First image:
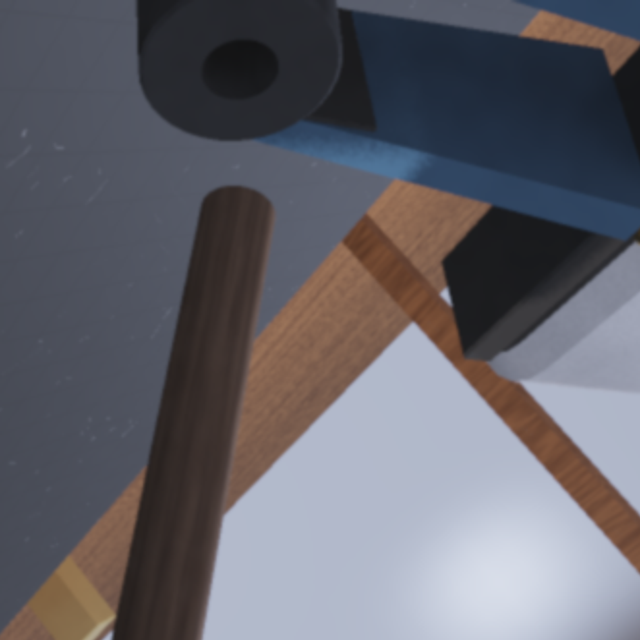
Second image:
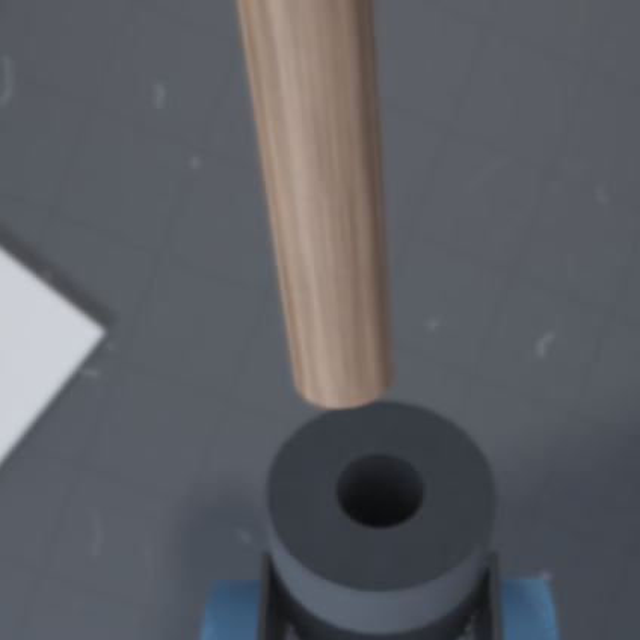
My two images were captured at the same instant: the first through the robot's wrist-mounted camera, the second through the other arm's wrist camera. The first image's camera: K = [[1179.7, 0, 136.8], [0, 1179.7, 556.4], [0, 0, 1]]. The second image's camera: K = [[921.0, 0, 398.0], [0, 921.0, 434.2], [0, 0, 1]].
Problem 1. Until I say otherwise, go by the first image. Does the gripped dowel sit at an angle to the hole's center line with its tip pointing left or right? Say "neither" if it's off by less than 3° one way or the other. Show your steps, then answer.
Tip at [238, 212]
30 mm back along its center line: [188, 475]
If it were straight, that would be at [256, 482]
The difference has a component of 67.1 px left
At about 11.31 px/mm, that's 67.1 / 11.31 = 5.9 mm
Its tail end leans asin(5.9 / 30) = 11° that way, so its tip points right
=> right
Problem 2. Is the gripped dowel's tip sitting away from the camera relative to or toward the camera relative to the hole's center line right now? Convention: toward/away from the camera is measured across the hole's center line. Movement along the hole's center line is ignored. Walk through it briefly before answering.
The first image: tip at [238, 212], hole at [240, 70]
The second image: tip at [344, 375], hole at [380, 489]
Let g be the gap along the axis, d the offset away from the first image's camera, and s the offset to the right in the first image
s ≈ -1.2 mm
In the first image it looks 12.9 mm out along the axis: 0.7 g + 0.72 d = 12.9
In the second image it looks 8.6 mm out along the axis: 0.54 g - 0.38 d - 0.75 s = 8.6
Solving: g = 16.0 mm, d = 2.4 mm
=> away
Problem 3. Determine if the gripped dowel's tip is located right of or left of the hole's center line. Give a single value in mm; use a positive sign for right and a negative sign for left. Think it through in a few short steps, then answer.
Tip at [238, 212], hole at [240, 70]
Gap along the axis ≈ 16.0 mm
Pushed straight in, it lands at [229, 89]
Its miss has a component of 11.5 px left
Scale that way ≈ 9.74 px/mm
Offset = 11.5 / 9.74 = 1.2 mm
=> -1.2
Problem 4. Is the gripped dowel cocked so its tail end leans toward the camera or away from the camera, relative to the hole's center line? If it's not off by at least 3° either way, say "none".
none
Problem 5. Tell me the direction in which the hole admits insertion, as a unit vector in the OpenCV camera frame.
[-0.02, -0.92, 0.40]
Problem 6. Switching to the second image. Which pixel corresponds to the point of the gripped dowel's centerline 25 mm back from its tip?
[309, 32]
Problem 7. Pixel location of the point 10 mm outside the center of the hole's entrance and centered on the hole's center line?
[380, 423]
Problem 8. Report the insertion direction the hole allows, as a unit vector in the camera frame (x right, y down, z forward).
[-0.02, 0.59, 0.81]
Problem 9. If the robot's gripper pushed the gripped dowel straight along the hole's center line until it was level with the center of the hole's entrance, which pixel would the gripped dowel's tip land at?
[349, 490]
